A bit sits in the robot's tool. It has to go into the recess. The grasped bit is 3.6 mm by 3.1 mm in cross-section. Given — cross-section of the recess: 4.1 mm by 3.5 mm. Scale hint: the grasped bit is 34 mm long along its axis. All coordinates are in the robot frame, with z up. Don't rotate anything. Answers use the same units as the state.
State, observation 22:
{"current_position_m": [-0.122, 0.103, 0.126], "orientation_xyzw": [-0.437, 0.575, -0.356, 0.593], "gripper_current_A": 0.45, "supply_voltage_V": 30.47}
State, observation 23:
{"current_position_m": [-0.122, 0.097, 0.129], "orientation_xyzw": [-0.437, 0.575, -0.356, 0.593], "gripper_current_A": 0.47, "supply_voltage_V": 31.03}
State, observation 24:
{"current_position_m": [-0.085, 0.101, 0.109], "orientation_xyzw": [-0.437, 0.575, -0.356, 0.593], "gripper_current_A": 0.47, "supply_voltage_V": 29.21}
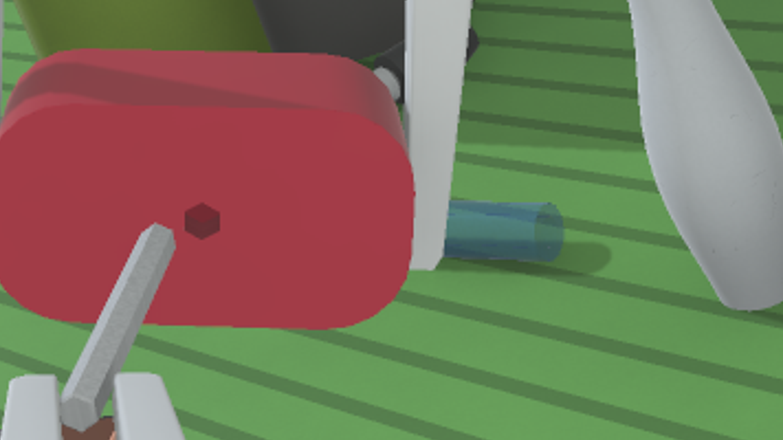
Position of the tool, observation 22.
[-0.122, 0.103, 0.126]
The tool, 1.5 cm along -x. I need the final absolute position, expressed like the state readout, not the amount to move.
[-0.100, 0.101, 0.109]
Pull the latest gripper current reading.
0.47 A
